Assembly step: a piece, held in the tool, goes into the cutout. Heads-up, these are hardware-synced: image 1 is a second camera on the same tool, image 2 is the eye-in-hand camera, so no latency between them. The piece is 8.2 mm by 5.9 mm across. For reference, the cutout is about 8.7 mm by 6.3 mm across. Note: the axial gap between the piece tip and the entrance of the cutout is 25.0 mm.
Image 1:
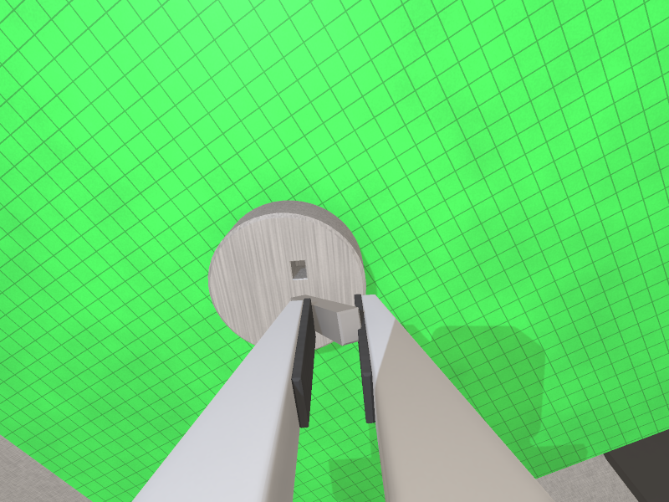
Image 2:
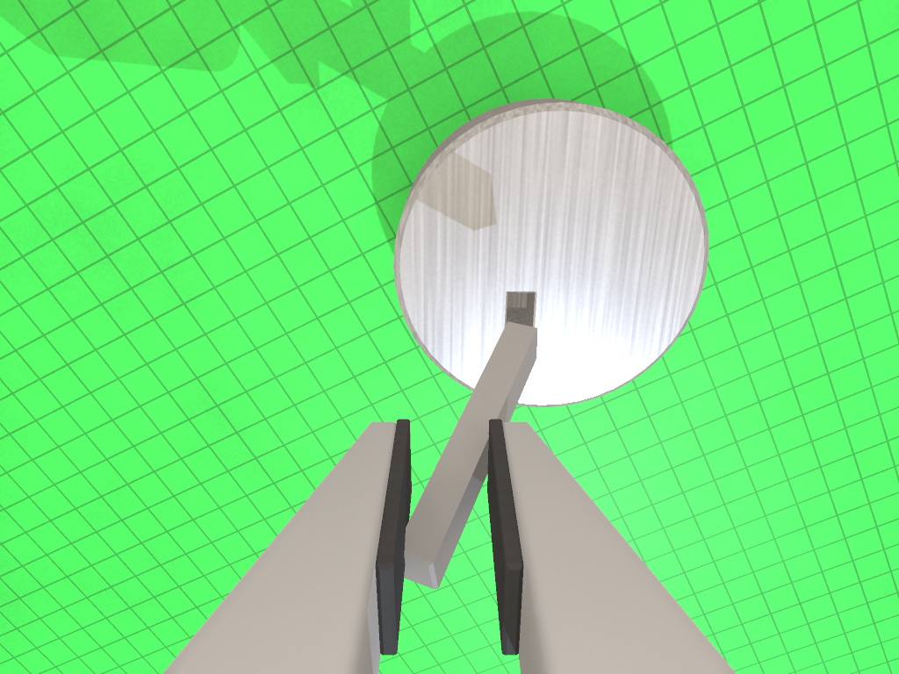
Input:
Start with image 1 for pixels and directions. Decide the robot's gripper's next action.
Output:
Swing the piece's tail end 15 deg left and 29 deg away from the camera, pivoting on its tip. Move the piece 3 mm left and 3 mm towards the camera. Then push it straight in.
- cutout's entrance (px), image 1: [298, 270]
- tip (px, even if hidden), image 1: [299, 306]
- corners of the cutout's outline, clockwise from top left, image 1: [290, 261], [304, 260], [306, 278], [292, 279]
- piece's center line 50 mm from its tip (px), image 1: [350, 326]
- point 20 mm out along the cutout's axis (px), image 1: [293, 292]
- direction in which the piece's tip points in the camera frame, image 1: [-0.34, 0.05, 0.94]
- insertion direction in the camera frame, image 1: [0.00, -0.38, 0.92]
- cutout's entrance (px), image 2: [520, 310]
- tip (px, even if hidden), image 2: [523, 338]
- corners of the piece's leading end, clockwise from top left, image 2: [511, 322], [535, 327], [535, 353], [511, 348]
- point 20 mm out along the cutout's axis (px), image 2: [530, 344]
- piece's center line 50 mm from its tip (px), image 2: [416, 570]
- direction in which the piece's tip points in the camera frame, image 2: [0.38, -0.67, 0.64]
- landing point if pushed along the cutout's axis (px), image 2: [511, 296]
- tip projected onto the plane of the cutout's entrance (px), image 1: [304, 276]
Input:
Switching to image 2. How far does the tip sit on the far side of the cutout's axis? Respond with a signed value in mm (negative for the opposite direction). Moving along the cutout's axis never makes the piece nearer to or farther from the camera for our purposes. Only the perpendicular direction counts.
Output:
-4
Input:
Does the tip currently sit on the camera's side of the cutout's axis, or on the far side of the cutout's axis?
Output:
camera's side
